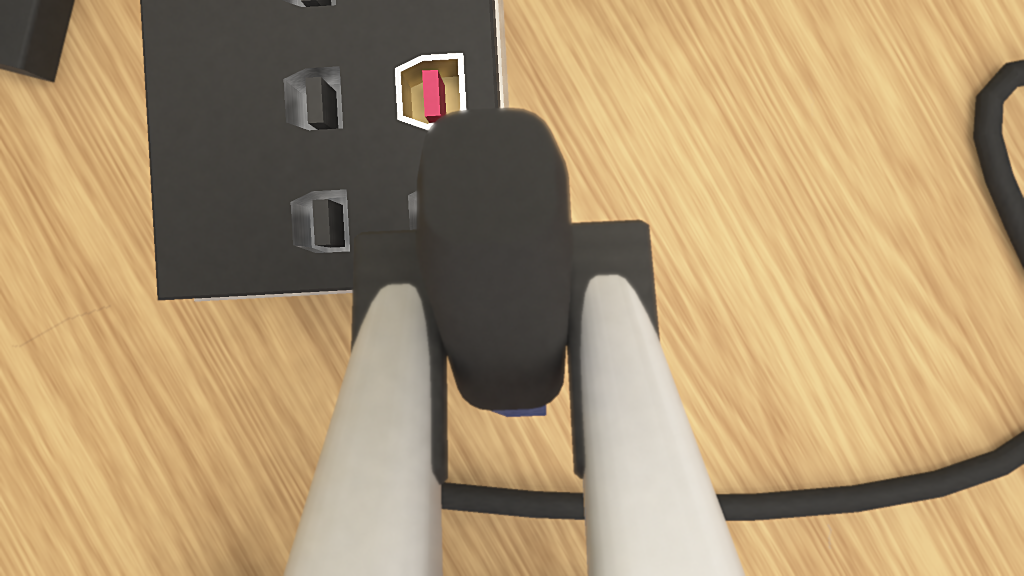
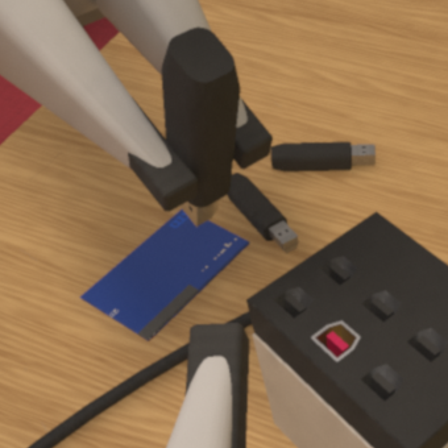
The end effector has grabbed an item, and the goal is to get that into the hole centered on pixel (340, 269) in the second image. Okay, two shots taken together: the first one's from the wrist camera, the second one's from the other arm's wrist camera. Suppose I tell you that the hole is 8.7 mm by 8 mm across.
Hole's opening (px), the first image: [320, 221]
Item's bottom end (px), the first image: [512, 383]
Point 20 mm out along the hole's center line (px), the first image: [284, 212]
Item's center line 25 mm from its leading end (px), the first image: [504, 308]
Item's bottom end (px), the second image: [199, 207]
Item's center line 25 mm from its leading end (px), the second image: [200, 147]
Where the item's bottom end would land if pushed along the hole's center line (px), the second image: [218, 275]
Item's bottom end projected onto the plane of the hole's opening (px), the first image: [516, 363]
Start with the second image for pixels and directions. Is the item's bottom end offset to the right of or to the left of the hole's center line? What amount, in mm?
33.7 mm left
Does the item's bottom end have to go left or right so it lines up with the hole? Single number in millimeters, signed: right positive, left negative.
+33.7
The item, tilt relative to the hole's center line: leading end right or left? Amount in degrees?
11.0° left
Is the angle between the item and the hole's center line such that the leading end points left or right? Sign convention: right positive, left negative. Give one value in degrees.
-11.0
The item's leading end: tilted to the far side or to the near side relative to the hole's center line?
Far side
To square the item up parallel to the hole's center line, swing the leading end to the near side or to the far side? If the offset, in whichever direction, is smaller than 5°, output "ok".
Near side
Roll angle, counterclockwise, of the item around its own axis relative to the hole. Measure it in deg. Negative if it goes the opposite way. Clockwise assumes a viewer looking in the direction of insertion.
-0.7
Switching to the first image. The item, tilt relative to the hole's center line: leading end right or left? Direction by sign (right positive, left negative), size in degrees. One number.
+0.7
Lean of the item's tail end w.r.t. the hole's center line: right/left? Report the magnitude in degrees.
0.7° left
